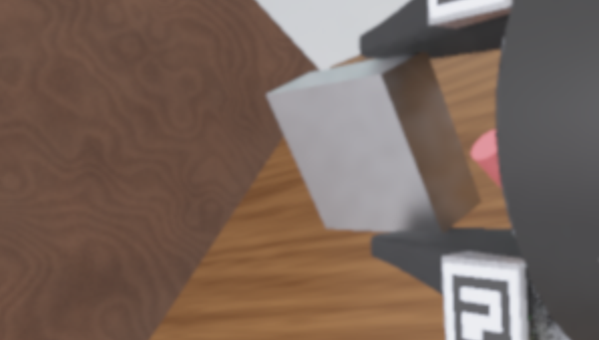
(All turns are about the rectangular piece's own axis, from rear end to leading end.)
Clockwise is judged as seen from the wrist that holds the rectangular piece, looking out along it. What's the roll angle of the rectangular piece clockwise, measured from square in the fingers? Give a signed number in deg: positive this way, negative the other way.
-23.6
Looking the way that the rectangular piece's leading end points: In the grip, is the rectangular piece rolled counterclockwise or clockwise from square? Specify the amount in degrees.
23.6° counterclockwise
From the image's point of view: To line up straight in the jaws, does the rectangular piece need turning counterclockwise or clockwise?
clockwise
